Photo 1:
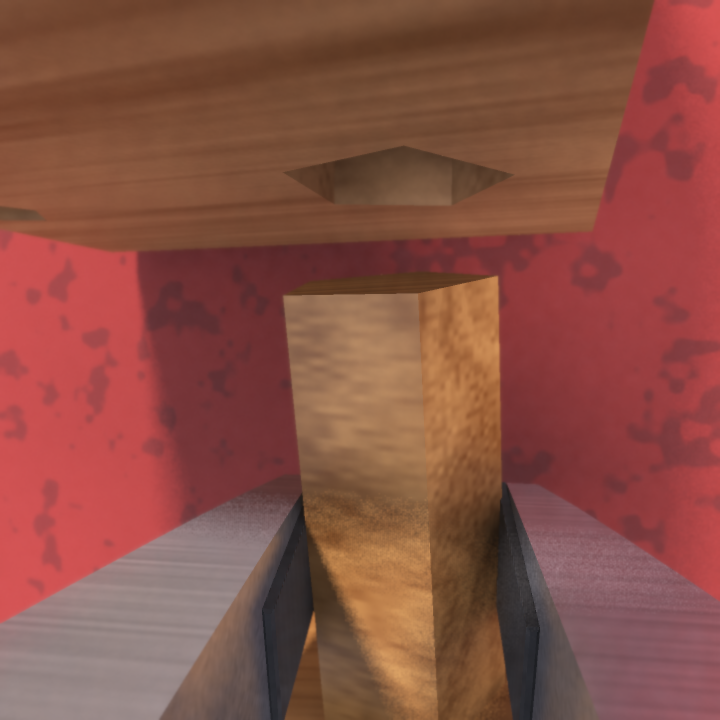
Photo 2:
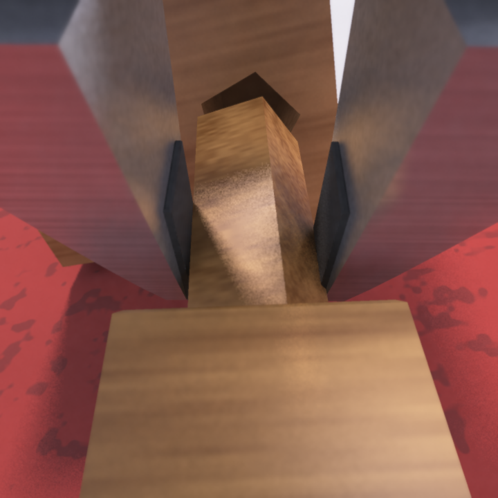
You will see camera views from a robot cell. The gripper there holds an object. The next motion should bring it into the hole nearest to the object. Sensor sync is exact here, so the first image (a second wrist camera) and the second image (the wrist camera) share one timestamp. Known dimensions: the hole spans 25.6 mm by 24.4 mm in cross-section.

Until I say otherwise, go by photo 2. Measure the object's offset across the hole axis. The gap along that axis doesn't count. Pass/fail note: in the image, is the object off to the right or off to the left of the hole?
Off to the left
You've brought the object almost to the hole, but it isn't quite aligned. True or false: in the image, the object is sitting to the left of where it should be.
True
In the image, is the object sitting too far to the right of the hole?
No
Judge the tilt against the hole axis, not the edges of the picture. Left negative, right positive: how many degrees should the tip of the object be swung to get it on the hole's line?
4°
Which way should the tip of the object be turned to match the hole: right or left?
Right
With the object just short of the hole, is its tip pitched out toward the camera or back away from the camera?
Out toward the camera
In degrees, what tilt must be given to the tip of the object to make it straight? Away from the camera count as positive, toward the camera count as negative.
+12°
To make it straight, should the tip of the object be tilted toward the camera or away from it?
The tip should be tilted 12° away from the camera.
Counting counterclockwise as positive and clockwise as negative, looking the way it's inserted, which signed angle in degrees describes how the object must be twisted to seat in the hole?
12°
